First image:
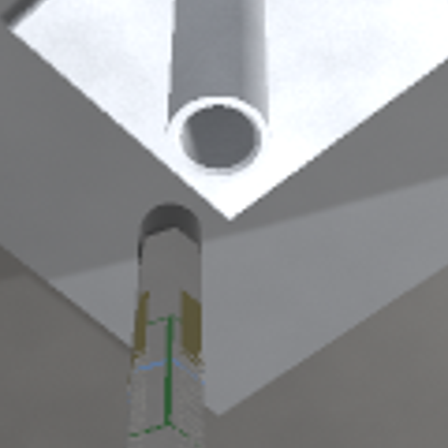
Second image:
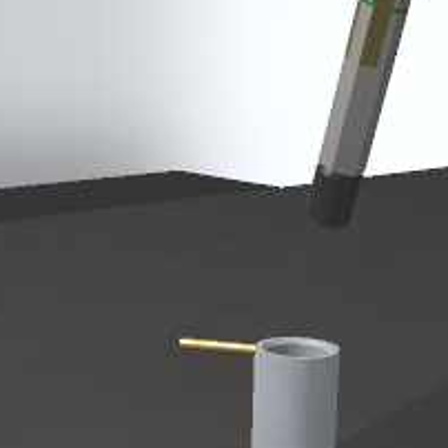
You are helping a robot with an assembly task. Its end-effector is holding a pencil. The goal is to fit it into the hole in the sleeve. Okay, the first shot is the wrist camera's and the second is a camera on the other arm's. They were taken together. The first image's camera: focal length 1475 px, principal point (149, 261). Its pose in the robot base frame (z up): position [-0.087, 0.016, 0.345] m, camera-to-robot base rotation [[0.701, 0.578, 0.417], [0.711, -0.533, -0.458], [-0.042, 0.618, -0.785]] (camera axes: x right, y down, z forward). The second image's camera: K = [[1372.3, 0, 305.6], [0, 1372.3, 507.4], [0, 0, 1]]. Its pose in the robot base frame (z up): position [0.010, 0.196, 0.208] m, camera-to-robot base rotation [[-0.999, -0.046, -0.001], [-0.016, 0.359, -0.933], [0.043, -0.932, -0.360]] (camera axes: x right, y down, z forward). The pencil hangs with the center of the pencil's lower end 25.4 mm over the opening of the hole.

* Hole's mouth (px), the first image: (217, 140)
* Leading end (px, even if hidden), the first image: (170, 230)
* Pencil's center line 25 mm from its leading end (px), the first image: (168, 293)
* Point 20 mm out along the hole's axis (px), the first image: (217, 210)
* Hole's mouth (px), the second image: (297, 347)
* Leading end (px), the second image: (327, 220)
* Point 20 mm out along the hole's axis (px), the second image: (301, 250)
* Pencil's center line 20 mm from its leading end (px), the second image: (352, 124)
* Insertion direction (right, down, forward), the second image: [-0.04, 0.93, 0.36]
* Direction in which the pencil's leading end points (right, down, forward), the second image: [-0.23, 0.81, 0.54]
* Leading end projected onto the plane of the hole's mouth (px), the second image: (321, 342)
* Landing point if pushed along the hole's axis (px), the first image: (175, 139)
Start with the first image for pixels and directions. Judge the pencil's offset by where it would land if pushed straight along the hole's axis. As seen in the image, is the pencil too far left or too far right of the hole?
Too far left
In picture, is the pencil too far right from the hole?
No
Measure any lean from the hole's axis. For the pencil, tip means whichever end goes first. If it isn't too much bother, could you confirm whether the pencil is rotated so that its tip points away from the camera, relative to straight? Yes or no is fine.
Yes
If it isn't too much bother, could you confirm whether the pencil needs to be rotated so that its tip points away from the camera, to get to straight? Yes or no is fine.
No
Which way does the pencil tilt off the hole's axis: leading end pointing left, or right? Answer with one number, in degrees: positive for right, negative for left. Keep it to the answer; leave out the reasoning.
-1
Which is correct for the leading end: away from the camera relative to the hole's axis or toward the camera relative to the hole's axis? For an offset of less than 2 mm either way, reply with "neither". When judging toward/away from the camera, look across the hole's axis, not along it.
neither
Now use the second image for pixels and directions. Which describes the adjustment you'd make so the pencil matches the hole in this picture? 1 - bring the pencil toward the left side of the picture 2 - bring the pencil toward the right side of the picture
1
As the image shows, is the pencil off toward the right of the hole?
Yes
